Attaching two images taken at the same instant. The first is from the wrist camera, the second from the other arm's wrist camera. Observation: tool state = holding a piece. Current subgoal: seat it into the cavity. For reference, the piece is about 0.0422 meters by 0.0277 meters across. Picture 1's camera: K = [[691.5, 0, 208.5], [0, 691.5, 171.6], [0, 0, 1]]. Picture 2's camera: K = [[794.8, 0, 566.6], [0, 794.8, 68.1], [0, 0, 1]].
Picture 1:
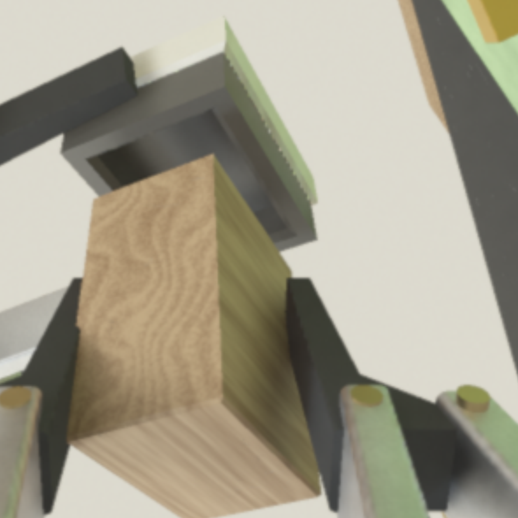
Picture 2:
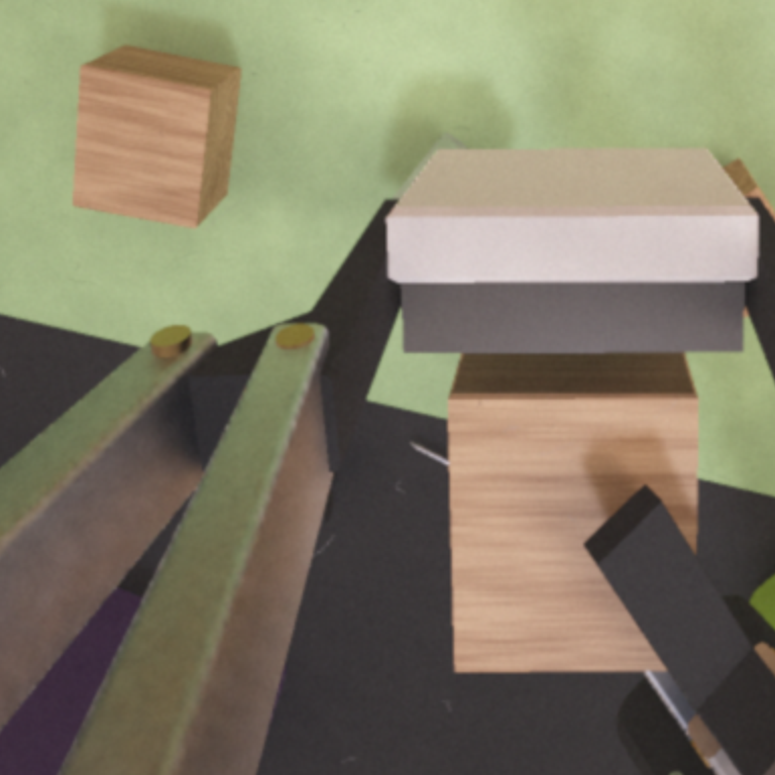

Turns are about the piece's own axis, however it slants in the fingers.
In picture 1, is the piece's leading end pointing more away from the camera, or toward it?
away
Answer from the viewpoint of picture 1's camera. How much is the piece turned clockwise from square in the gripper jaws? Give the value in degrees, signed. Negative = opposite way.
-27
